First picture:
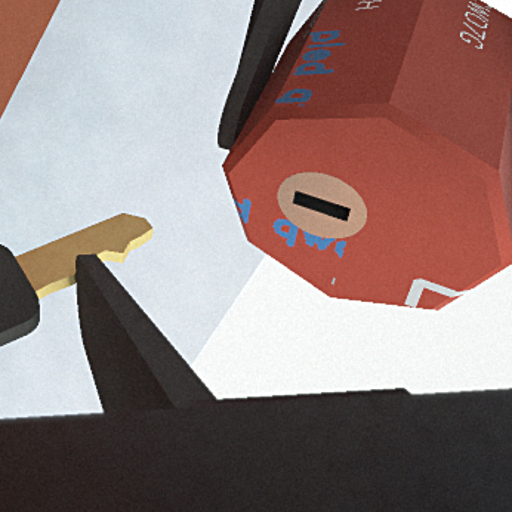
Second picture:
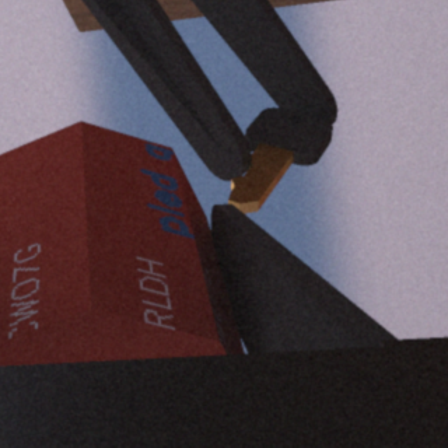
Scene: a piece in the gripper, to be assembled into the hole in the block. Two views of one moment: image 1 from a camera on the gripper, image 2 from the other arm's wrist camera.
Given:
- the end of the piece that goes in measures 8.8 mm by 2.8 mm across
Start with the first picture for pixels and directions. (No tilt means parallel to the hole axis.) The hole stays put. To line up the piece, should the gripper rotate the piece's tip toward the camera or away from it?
Rotate the tip 10° away from the camera.
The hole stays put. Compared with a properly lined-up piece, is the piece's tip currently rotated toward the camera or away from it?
The tip is rotated 10° toward the camera.
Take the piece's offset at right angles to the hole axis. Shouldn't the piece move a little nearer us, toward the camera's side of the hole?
Yes
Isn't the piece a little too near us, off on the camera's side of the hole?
No
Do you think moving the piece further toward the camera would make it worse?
No
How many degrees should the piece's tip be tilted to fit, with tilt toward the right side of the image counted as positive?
-34°
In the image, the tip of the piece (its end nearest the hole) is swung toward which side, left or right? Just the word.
right
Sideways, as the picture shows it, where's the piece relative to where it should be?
Too far left
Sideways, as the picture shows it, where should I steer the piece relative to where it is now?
Further right
